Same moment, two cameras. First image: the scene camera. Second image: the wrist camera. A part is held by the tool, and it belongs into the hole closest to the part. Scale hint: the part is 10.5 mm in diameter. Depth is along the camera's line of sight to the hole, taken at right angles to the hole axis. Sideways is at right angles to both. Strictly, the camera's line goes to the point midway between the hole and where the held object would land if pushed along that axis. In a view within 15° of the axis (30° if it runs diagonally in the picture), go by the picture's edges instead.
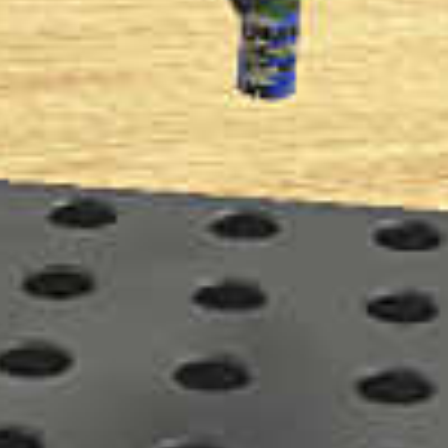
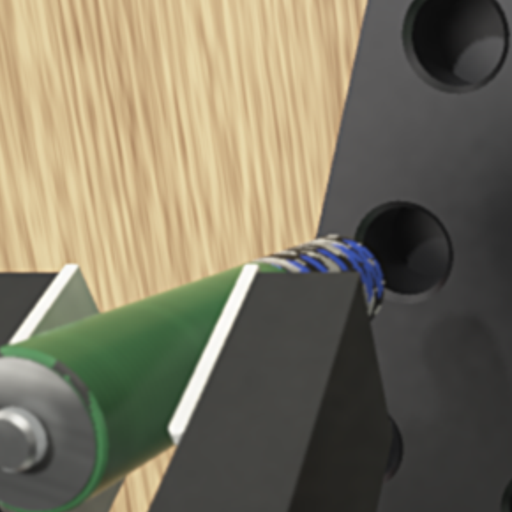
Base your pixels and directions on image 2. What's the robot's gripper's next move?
Move the part 3.7 mm farther from the camera. Then slide it straight in.
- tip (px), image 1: (265, 90)
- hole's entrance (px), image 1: (244, 223)
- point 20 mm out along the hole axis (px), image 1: (247, 121)
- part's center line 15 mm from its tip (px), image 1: (271, 10)
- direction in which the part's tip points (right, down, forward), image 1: [-0.06, 0.93, 0.37]
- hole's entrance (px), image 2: (402, 252)
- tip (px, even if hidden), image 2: (338, 284)
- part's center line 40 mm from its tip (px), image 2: (70, 412)
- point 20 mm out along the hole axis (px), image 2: (341, 287)
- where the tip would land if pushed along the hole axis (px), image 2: (423, 237)
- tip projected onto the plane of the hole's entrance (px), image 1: (259, 230)
